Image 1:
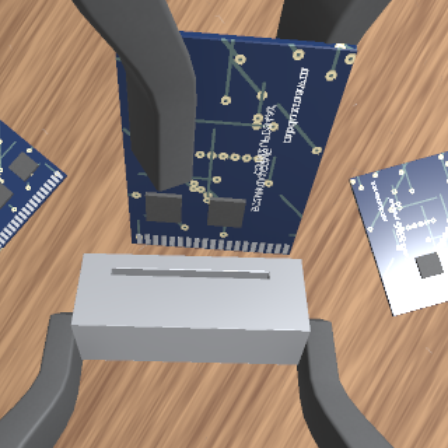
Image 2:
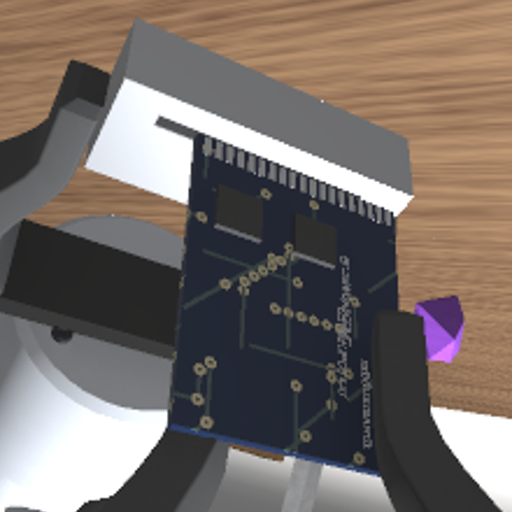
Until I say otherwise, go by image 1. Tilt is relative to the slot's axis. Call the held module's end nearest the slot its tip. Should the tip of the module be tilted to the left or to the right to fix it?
The tip should be tilted to the right.
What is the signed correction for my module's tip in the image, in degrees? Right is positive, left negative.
1.8°
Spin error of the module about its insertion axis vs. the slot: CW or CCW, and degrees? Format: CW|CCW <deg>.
CW 1.8
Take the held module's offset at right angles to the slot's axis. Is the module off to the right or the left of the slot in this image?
The right
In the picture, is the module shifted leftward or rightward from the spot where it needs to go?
It's shifted rightward.
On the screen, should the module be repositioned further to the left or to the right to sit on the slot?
It should be repositioned further to the left.
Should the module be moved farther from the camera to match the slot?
No
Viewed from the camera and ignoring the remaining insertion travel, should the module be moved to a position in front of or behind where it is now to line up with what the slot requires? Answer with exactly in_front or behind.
in_front
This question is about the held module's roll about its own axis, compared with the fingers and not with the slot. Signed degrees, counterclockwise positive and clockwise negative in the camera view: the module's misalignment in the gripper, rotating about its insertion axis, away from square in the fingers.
-30.0°
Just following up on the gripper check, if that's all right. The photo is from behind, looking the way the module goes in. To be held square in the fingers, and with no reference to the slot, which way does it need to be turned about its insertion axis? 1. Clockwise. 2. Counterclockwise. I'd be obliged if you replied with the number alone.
2
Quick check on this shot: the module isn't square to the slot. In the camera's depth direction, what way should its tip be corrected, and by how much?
Toward the camera, 3.8°
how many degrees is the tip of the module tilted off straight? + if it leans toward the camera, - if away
-3.8°
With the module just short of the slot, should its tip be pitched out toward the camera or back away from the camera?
Out toward the camera
